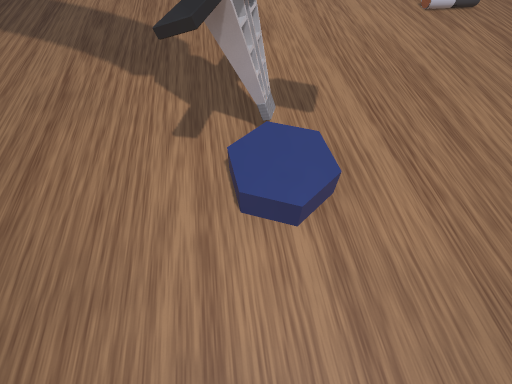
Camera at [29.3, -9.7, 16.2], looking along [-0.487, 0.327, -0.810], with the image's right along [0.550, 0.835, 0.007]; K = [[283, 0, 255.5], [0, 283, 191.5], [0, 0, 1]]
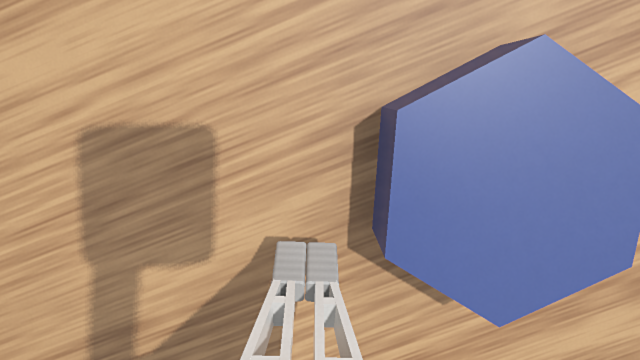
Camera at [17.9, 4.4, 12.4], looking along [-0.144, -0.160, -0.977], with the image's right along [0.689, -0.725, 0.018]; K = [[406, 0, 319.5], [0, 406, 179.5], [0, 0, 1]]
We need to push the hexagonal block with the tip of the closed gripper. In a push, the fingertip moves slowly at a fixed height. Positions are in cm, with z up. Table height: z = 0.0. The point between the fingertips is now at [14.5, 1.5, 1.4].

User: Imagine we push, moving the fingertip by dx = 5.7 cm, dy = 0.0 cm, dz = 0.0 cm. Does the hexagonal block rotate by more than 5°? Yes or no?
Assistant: Yes
